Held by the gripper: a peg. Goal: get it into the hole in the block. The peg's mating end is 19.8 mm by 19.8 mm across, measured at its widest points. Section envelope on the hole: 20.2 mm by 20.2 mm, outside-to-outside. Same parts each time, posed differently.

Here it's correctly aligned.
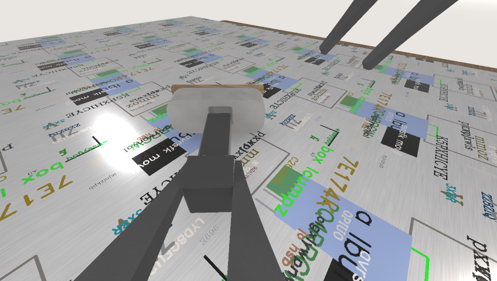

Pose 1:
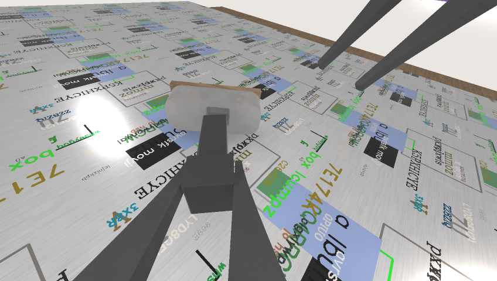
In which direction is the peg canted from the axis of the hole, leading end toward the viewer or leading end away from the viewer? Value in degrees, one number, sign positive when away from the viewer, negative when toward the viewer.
5.3
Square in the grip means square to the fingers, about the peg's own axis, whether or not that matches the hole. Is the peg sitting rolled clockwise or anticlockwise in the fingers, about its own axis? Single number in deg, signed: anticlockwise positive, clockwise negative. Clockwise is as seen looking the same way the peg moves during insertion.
0.1

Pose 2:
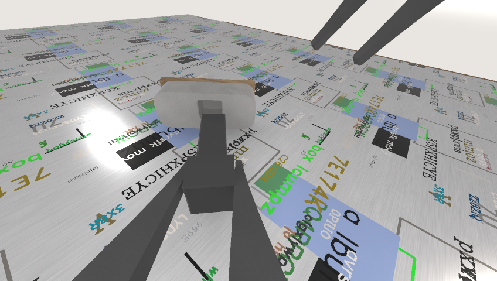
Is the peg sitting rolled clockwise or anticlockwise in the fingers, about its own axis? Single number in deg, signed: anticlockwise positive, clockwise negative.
-1.8

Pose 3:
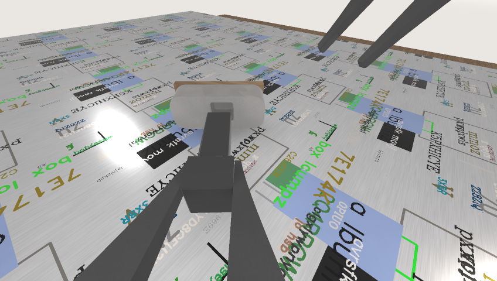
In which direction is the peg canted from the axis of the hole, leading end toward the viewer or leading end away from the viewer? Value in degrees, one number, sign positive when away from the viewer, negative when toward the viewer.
0.0
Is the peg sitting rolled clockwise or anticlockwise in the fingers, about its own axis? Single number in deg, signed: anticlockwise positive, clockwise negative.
0.0

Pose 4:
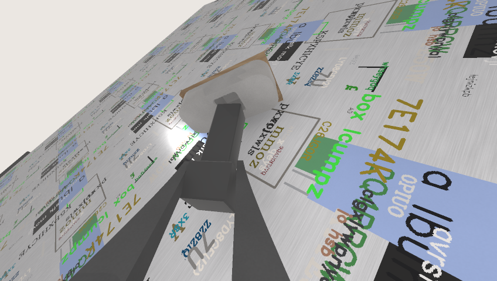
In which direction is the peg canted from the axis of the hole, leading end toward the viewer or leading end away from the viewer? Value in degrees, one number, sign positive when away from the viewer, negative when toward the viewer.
-8.6
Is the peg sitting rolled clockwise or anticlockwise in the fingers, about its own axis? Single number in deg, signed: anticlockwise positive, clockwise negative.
11.6

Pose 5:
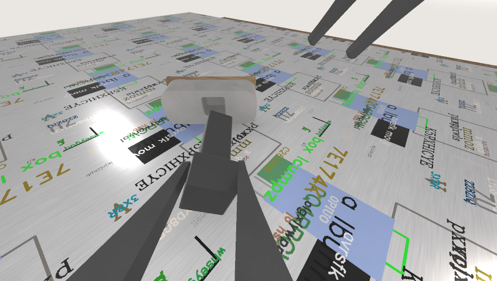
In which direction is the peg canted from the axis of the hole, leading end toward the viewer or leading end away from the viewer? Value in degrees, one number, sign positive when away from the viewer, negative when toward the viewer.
0.0
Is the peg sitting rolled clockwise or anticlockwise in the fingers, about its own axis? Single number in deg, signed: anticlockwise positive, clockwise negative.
-21.6

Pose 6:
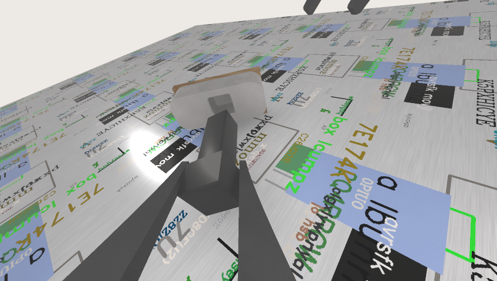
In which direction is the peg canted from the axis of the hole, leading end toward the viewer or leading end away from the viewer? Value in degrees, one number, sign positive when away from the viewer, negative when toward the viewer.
-0.7
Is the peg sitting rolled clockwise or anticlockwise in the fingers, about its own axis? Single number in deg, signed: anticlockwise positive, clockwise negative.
28.6

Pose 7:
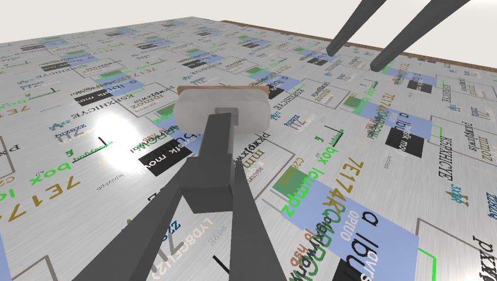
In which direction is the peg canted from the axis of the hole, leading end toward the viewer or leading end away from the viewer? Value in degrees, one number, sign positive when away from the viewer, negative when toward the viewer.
0.4
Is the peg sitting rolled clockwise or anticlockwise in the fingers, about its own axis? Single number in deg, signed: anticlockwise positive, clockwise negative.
6.8
